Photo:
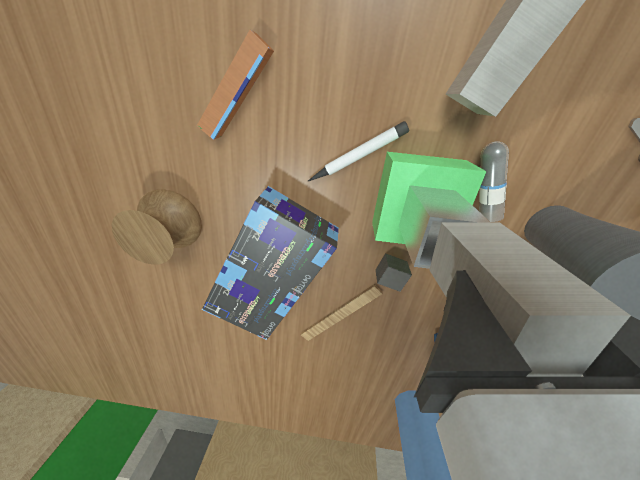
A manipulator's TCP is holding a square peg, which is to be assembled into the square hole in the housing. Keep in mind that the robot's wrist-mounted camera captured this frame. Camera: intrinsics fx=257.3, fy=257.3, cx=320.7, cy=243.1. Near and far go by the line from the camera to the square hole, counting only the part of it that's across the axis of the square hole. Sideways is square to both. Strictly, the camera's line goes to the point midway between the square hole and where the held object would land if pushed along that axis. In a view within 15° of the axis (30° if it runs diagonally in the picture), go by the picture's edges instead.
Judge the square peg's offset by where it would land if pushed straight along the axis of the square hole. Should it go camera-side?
No.
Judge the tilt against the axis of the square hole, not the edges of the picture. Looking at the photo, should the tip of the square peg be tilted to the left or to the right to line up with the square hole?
To the right.
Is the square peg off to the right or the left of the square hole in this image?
The right
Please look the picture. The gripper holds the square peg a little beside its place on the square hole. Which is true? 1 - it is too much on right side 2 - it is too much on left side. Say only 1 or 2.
1
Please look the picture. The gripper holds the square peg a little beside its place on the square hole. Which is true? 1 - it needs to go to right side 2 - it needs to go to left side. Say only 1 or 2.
2
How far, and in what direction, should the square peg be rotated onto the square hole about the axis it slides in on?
5 degrees clockwise
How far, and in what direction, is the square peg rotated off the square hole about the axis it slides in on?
5 degrees counterclockwise
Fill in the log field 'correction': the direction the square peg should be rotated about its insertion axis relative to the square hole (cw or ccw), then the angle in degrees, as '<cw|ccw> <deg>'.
cw 5
